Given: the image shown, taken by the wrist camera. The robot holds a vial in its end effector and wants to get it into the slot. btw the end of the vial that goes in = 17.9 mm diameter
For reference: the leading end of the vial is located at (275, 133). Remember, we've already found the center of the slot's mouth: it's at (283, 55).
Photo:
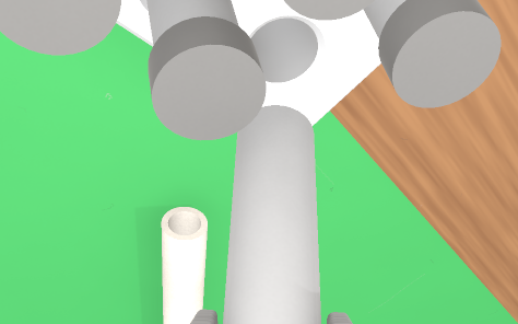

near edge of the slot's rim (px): (273, 24)
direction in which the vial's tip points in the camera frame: [0.03, -0.76, 0.64]
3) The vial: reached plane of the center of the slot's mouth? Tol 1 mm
no
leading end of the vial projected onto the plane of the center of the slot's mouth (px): (255, 68)
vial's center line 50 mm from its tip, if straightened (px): (328, 306)
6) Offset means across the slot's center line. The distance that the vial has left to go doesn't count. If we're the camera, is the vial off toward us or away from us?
away from us
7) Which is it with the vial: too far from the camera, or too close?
Too far from the camera, 0.9 mm.
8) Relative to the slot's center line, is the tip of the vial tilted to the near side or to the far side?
far side
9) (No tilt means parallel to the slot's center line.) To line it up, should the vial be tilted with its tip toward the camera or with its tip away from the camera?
Tilt it 4° with its tip toward the camera.
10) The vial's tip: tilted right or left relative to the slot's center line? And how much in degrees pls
right, 11°
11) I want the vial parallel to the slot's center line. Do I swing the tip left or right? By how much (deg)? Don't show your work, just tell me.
left, 11°
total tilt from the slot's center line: 12°
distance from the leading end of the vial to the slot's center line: 7.9 mm
